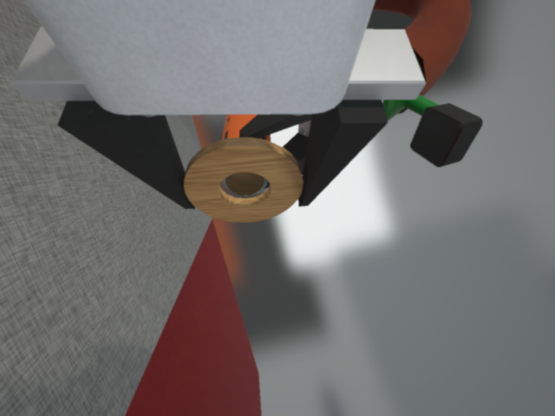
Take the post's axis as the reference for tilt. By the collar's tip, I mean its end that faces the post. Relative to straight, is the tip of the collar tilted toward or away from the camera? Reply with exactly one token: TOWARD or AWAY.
TOWARD
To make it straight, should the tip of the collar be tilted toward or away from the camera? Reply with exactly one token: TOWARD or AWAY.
AWAY
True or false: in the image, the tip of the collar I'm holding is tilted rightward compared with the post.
False
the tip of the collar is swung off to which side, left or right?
left
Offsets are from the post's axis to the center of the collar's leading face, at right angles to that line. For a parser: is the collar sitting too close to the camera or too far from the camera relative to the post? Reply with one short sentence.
It is too close to the camera.
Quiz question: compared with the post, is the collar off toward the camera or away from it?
Toward it
